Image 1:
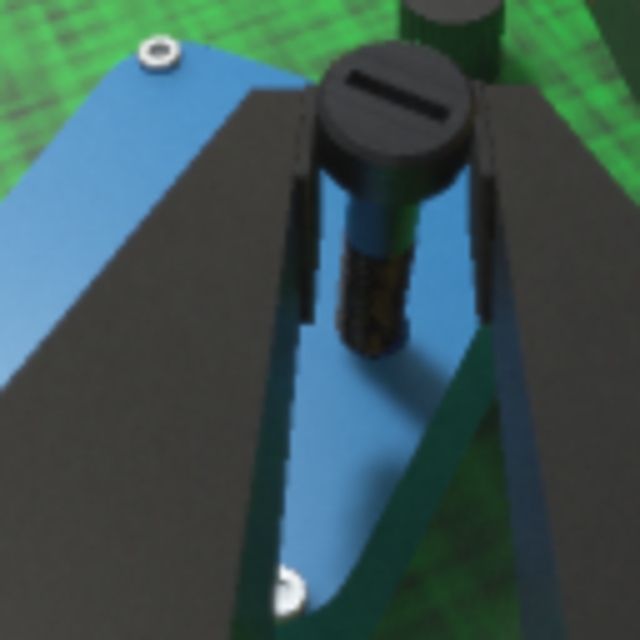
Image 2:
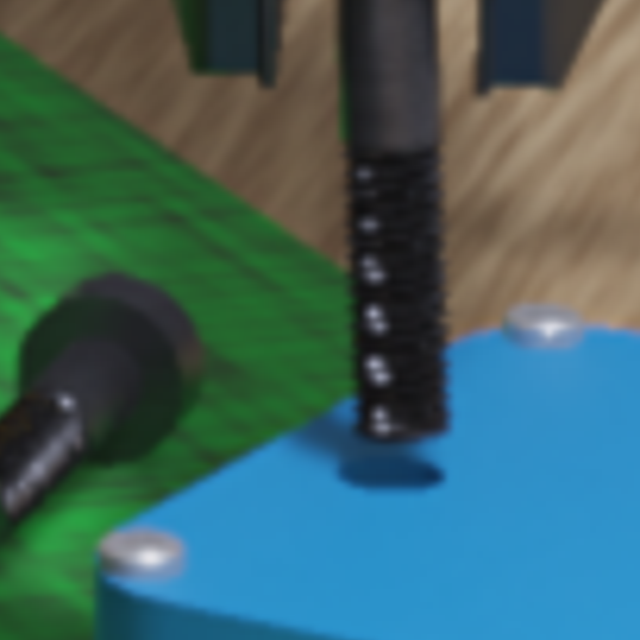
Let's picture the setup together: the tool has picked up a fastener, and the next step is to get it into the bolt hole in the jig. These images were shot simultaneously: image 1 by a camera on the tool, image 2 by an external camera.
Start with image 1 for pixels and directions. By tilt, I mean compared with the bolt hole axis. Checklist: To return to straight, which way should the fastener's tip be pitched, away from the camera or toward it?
The tip should be pitched 6° toward the camera.
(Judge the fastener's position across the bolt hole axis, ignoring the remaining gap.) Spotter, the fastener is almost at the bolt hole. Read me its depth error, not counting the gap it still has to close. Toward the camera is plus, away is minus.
+1.6 mm
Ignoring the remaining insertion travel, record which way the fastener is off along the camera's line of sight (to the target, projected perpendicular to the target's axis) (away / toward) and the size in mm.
Toward, 1.6 mm
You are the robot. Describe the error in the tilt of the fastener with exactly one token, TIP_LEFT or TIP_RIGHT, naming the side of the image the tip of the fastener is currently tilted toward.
TIP_LEFT
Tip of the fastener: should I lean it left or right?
Right.
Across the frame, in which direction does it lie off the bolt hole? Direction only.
left
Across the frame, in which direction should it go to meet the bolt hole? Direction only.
right
